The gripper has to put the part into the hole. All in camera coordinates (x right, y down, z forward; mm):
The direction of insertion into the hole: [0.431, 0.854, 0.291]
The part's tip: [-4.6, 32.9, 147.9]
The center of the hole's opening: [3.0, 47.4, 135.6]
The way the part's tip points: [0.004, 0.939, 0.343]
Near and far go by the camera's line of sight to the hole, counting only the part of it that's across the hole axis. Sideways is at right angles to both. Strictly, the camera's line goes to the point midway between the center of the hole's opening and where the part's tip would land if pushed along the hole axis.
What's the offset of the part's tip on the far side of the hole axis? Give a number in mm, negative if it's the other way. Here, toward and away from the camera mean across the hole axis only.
16.3
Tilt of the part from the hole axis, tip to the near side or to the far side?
far side
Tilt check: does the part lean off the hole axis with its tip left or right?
left
